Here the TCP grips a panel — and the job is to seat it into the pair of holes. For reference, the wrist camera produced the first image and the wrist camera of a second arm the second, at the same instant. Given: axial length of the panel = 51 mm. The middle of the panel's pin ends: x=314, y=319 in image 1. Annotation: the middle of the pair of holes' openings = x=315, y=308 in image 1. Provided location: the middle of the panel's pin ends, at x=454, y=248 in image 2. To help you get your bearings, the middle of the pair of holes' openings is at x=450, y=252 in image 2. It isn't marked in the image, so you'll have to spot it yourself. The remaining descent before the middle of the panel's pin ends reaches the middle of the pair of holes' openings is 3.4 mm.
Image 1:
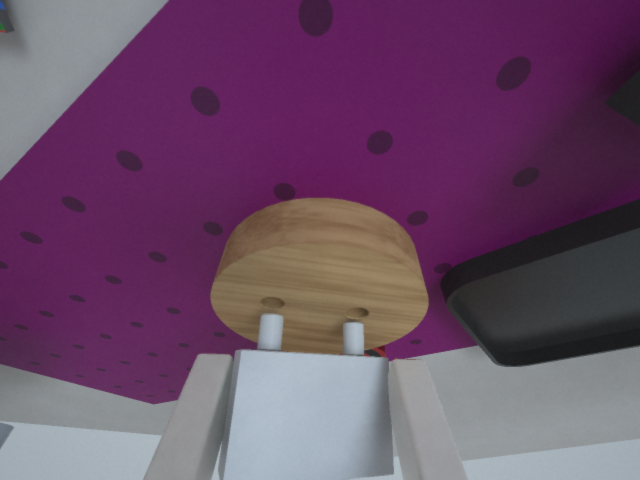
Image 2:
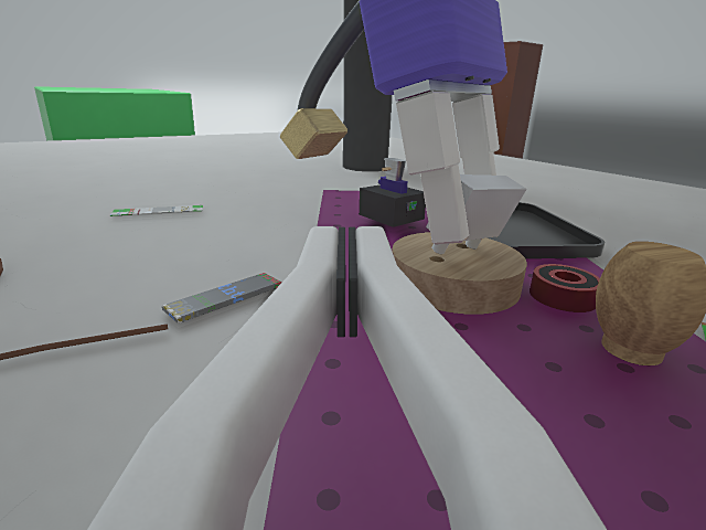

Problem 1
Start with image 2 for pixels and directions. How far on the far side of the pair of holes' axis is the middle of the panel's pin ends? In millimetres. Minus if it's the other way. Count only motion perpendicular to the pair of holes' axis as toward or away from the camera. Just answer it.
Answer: -0.9
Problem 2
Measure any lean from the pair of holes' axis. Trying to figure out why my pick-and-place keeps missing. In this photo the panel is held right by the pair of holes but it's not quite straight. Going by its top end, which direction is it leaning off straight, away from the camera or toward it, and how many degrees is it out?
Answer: Toward the camera, 7°
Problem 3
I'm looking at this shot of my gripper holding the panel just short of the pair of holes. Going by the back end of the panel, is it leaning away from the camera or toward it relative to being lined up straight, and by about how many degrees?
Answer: Toward the camera, 7°
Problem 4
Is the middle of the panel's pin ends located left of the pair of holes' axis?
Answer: no
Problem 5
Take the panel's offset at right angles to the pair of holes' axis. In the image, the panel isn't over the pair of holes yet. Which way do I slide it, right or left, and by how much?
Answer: Left, 2.4 mm
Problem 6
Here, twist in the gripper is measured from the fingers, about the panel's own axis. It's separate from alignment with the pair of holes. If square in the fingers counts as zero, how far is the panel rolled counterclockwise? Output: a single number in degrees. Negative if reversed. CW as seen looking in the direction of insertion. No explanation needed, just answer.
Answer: -20
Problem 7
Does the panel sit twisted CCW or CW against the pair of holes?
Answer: It sits twisted 12° CW.
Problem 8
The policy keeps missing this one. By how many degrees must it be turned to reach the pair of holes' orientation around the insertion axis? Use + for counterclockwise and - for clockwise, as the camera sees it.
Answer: 12°
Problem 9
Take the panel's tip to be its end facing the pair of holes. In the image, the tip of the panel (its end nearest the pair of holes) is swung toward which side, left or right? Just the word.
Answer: left
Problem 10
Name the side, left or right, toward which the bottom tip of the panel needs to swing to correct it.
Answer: right
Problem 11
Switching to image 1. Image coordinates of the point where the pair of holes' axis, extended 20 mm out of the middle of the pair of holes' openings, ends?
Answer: x=313, y=357
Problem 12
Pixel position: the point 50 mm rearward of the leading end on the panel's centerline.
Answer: x=307, y=468
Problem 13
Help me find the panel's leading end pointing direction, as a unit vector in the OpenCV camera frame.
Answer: [0.04, -0.92, 0.39]
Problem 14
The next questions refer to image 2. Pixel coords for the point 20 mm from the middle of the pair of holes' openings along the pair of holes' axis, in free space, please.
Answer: x=454, y=224
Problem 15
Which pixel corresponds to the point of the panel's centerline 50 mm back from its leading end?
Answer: x=490, y=183
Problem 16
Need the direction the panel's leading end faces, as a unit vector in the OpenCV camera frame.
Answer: [-0.31, 0.79, 0.53]
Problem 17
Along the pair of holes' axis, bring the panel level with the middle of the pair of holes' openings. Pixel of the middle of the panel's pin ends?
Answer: x=454, y=253
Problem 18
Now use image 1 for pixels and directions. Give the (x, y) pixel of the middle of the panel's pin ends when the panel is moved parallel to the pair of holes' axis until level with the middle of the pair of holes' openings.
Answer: x=315, y=311
